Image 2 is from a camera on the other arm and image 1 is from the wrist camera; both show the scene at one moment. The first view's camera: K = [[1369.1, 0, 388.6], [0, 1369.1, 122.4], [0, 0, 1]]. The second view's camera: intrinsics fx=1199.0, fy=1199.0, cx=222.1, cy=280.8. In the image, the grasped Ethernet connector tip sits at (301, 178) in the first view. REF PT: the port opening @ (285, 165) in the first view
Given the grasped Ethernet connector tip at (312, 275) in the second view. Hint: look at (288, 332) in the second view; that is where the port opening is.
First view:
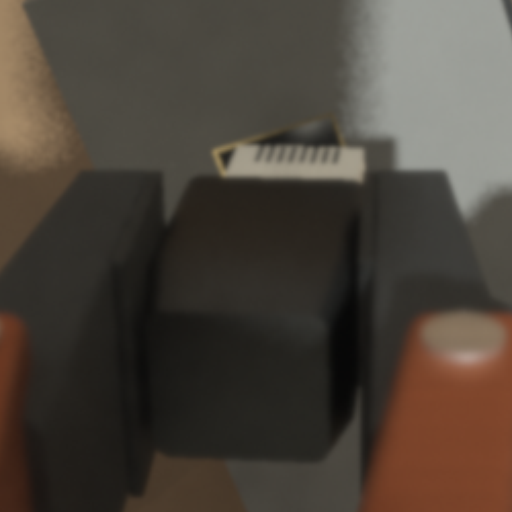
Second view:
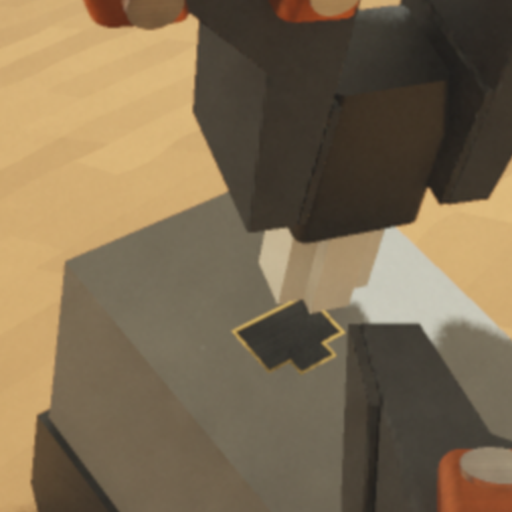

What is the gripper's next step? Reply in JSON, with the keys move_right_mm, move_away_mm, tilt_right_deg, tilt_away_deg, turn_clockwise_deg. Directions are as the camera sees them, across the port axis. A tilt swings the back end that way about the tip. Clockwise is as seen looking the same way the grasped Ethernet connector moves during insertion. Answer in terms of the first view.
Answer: {"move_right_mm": -1.7, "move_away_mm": 2.3, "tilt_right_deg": 4, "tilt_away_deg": -2, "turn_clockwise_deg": -19}
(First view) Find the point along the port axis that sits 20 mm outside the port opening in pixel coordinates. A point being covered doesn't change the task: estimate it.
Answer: (270, 254)
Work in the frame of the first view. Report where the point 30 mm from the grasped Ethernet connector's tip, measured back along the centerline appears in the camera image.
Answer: (251, 346)
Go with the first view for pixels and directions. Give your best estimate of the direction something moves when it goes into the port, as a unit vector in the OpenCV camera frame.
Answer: [-0.01, -0.35, 0.94]
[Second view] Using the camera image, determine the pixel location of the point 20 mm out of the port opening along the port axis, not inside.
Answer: (325, 221)
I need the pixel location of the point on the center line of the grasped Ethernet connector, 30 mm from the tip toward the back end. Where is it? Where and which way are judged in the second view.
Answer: (361, 90)
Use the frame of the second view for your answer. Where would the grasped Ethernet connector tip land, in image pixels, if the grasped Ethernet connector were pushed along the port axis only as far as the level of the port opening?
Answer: (298, 317)
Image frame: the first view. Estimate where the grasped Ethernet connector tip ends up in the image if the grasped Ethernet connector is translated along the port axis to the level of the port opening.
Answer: (306, 146)
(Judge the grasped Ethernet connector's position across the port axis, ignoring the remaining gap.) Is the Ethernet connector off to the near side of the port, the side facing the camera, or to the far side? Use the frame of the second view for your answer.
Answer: far
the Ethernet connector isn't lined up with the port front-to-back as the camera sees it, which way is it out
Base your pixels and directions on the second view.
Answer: back, away from the camera
